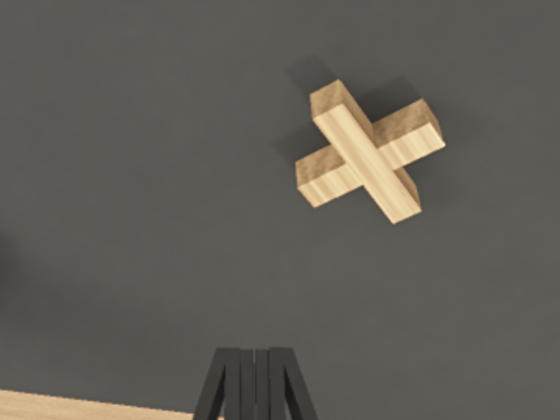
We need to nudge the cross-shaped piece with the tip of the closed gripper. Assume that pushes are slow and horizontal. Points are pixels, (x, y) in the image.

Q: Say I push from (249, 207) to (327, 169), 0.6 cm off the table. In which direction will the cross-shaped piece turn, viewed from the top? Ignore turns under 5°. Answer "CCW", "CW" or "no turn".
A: no turn
